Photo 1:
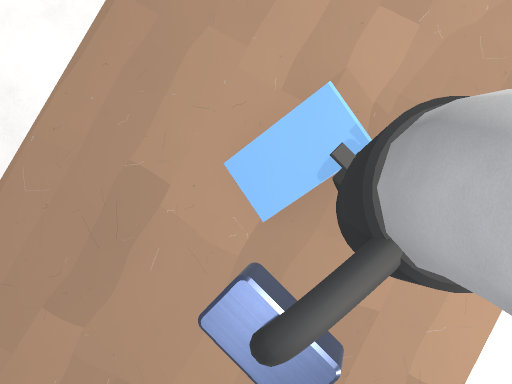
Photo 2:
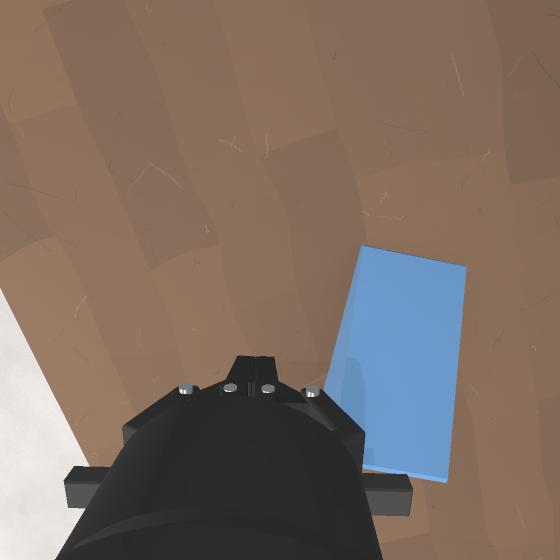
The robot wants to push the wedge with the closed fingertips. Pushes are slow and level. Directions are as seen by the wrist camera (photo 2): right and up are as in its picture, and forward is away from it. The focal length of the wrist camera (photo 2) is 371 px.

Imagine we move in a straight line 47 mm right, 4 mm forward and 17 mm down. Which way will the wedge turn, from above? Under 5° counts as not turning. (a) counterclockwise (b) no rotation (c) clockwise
a

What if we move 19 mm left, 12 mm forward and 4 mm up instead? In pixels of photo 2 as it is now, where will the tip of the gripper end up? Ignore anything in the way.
(215, 360)

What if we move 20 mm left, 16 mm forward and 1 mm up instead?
(214, 364)

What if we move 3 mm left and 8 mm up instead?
(248, 357)

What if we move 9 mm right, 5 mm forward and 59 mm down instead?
(275, 510)

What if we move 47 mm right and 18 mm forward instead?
(358, 366)

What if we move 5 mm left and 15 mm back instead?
(241, 386)

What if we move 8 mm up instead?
(255, 357)
